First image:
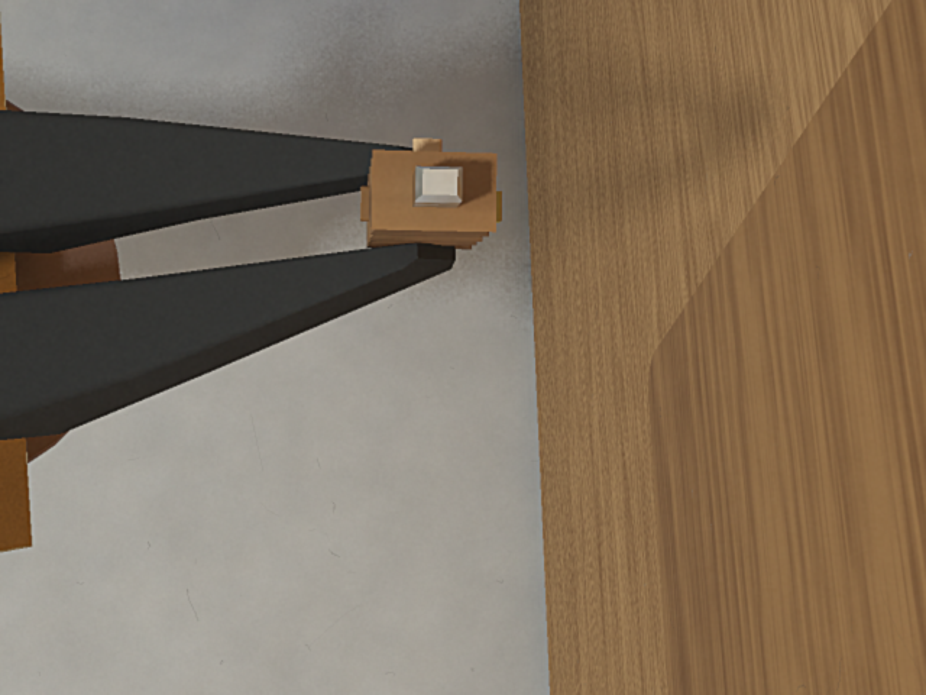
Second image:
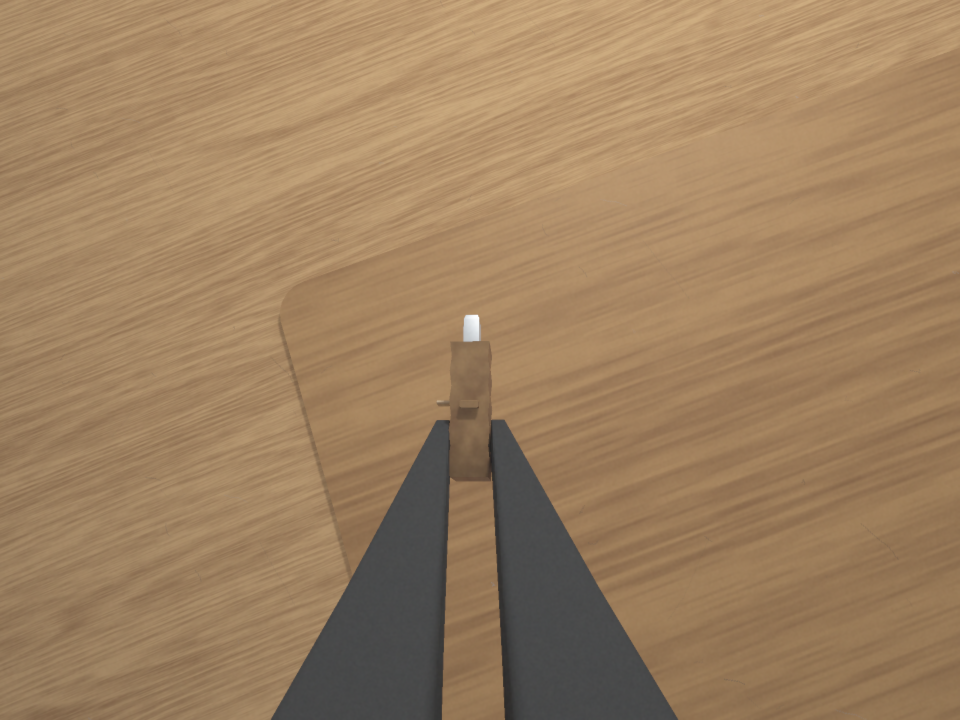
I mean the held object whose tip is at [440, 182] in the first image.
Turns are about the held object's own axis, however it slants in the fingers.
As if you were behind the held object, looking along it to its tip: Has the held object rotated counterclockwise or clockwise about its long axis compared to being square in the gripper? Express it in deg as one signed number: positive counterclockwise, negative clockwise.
4

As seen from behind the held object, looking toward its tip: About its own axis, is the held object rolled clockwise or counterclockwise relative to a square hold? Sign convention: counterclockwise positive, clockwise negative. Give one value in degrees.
4

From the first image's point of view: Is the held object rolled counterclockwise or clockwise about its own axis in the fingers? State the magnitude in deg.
Clockwise, 4°
